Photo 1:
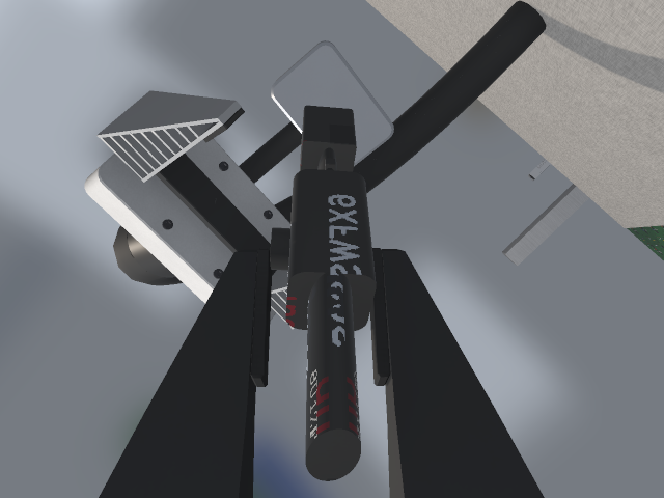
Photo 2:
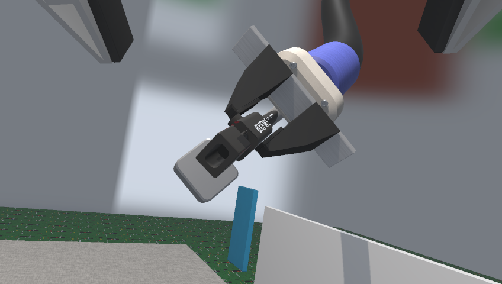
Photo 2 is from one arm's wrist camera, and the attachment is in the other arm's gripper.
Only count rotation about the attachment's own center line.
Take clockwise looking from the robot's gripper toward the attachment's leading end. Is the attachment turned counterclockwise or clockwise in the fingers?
clockwise
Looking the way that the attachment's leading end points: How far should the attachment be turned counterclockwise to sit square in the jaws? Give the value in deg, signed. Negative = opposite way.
5
